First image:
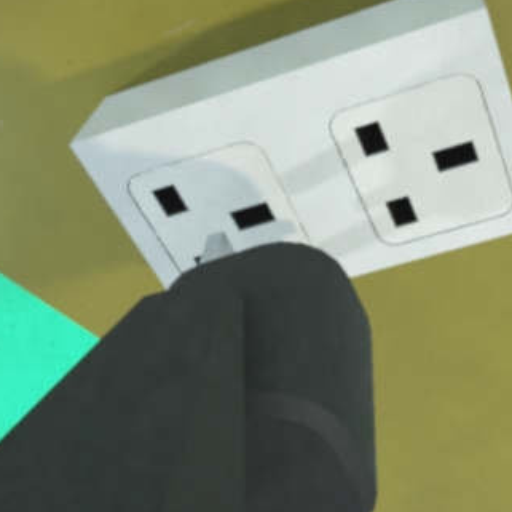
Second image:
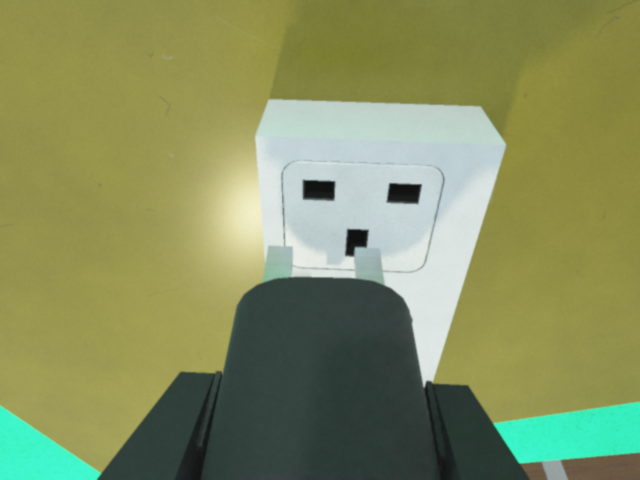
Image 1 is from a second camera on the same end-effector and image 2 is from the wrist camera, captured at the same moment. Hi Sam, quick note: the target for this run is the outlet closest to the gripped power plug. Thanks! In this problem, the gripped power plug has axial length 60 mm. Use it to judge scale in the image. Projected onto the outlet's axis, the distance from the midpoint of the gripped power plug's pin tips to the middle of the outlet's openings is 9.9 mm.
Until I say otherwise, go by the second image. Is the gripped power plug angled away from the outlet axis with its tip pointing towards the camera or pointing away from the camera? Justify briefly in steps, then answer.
Tip at [323, 277]
50 mm back along its center line: [320, 472]
If it were straight, that would be at [313, 466]
The difference has a component of 6.4 px away from the camera
At about 2.51 px/mm, that's 6.4 / 2.51 = 2.5 mm
Its rear end leans asin(2.5 / 50) = 3° that way, so its tip points towards the camera
=> towards
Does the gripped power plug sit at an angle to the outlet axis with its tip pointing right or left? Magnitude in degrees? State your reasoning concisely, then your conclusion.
Tip at [323, 277]
50 mm back along its center line: [320, 472]
If it were straight, that would be at [313, 466]
The difference has a component of 6.8 px right
At about 5.48 px/mm, that's 6.8 / 5.48 = 1.2 mm
Its rear end leans asin(1.2 / 50) = 1° that way, so its tip points left
=> 1° left
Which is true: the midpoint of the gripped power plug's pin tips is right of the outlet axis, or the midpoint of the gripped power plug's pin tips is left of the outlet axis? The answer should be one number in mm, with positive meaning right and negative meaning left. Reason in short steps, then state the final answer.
Tip at [323, 277], outlet at [358, 221]
Gap along the axis ≈ 9.9 mm
Pushed straight in, it lands at [324, 253]
Its miss has a component of 34.1 px left
Scale that way ≈ 3.56 px/mm
Offset = 34.1 / 3.56 = 9.6 mm
=> -9.6
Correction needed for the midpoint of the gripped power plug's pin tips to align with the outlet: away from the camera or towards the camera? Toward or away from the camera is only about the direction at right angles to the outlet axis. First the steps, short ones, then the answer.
The second image: tip at [323, 277], outlet at [358, 221]
The first image: tip at [278, 265], outlet at [225, 224]
Let g be the gap along the axis, d the offset away from the second image's camera, and s the offset to the right in the second image
s ≈ -9.6 mm
In the second image it looks 14.4 mm out along the axis: 0.59 g + 0.81 d + 0.06 s = 14.4
In the first image it looks 5.9 mm out along the axis: 0.63 g - 0.52 d - 0.58 s = 5.9
Solving: g = 9.9 mm, d = 11.3 mm
=> towards
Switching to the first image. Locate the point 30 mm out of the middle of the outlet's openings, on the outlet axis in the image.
[197, 311]
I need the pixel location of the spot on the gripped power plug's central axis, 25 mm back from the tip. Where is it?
[266, 341]
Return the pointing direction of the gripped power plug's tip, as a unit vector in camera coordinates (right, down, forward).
[-0.05, -0.46, 0.89]
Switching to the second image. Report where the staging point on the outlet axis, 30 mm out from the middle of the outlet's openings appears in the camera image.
[362, 302]
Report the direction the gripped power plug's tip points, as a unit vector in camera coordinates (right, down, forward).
[0.02, -0.66, 0.75]
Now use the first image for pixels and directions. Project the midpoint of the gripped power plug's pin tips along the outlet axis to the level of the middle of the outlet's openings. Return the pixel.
[283, 239]
